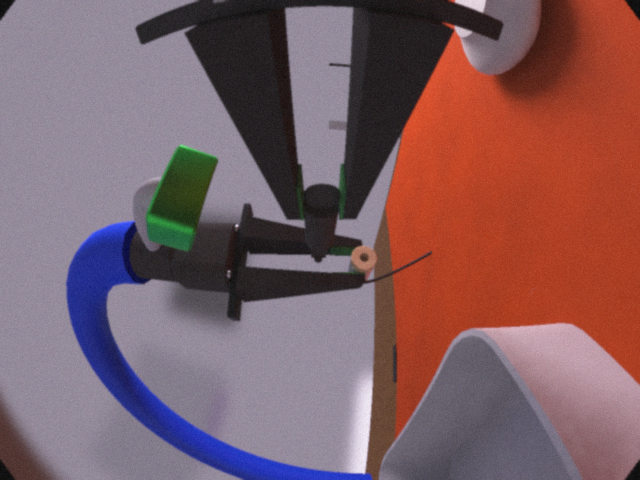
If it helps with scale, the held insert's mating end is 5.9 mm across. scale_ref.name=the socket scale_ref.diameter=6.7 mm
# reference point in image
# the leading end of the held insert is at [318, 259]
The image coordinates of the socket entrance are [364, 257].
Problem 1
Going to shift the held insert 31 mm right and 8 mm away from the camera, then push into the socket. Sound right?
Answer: No. Tilt the held insert's tail end 2.5° left, pivoting on its leading end. Then make that move, and slide it straight in.
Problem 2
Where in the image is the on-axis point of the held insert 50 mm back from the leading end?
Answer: [320, 219]
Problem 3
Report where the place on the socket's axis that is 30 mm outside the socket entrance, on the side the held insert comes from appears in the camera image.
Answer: [372, 236]
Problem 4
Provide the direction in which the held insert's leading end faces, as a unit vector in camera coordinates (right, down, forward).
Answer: [-0.03, 0.46, 0.89]
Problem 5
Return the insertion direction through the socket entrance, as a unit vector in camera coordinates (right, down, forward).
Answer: [0.01, 0.47, 0.88]
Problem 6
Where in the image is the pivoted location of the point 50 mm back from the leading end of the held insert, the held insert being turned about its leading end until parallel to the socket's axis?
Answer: [316, 218]
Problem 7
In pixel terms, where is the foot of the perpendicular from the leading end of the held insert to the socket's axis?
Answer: [364, 255]
